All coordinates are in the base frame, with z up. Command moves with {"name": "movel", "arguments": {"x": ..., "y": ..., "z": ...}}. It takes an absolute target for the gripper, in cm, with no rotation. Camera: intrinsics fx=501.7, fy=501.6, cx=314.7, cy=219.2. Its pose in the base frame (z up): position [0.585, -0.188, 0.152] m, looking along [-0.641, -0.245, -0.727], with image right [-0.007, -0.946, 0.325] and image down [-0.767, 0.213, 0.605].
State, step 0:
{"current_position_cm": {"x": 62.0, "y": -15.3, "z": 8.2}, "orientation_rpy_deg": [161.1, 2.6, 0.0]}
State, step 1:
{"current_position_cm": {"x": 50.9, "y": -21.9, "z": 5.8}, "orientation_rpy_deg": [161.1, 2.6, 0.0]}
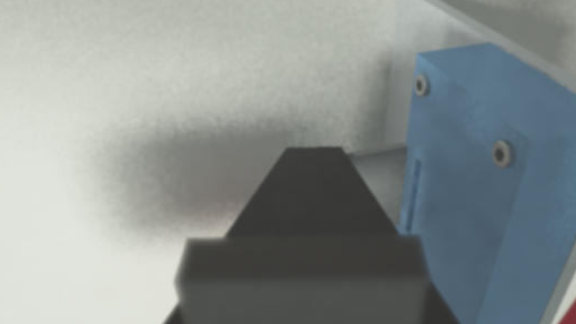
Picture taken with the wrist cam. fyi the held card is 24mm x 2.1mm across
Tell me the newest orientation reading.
[161.1, 2.6, 0.0]
